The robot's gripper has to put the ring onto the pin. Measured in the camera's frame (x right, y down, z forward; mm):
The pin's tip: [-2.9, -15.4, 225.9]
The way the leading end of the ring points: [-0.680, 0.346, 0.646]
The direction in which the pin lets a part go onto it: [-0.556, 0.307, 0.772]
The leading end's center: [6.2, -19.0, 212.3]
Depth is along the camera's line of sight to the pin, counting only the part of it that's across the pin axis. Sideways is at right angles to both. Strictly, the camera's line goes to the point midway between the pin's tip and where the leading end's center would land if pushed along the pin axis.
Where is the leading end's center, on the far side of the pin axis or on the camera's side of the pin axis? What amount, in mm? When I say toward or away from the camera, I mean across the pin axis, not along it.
1.2 mm to the camera's side
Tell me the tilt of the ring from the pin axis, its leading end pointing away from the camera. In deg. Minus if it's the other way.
-10
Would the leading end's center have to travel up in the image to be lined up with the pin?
yes
